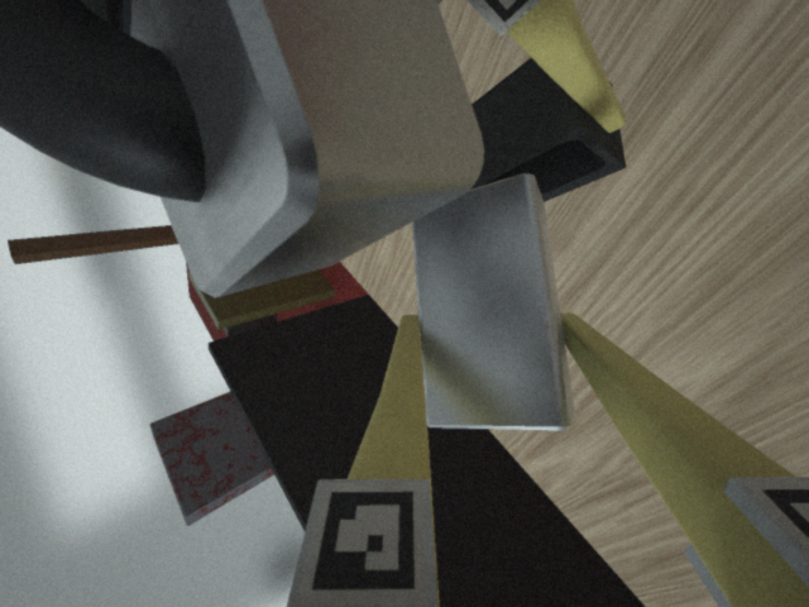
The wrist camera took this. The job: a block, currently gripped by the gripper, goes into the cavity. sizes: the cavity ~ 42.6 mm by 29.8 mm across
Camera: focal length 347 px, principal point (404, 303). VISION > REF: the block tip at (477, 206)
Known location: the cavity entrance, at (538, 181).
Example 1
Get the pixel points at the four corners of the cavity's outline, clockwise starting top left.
(473, 192), (573, 140), (610, 169), (514, 210)
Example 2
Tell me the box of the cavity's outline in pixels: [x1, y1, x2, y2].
[473, 140, 610, 210]
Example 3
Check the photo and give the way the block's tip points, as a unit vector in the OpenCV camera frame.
[-0.06, -0.98, 0.19]
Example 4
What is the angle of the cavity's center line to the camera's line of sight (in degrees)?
63°
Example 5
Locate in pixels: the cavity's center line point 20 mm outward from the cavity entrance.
(543, 228)
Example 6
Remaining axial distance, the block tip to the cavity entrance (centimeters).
2.01 cm
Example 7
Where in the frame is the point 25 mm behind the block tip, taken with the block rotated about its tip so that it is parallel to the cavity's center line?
(483, 278)
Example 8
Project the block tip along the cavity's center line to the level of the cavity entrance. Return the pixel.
(473, 152)
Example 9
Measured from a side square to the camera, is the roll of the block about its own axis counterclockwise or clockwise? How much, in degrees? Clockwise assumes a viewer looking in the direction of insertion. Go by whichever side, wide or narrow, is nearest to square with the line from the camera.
counterclockwise, 14°
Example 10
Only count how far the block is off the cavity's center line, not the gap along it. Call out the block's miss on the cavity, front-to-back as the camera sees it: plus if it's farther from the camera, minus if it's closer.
-30.0 mm
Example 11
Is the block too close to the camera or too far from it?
Too close
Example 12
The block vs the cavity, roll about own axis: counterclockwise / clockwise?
clockwise
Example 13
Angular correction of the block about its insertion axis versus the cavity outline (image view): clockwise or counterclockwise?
counterclockwise
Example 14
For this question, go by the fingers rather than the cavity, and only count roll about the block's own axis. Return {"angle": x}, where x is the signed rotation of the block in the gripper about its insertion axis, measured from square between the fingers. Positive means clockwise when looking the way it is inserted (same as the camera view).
{"angle": -28}
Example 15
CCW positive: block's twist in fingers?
+28°
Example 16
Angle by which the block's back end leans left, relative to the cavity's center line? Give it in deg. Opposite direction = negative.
-1
